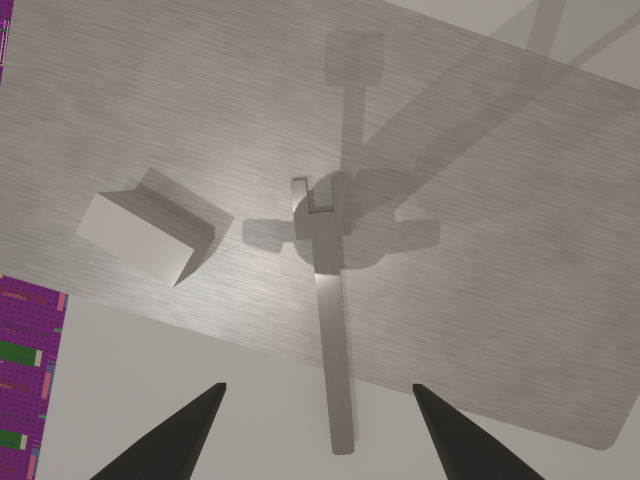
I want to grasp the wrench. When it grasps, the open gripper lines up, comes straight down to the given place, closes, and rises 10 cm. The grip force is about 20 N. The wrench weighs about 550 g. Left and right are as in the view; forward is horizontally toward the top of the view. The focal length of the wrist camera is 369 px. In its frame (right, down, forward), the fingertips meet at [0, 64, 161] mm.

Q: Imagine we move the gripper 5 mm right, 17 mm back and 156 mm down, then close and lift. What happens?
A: It's held firmly, and lifts cleanly.
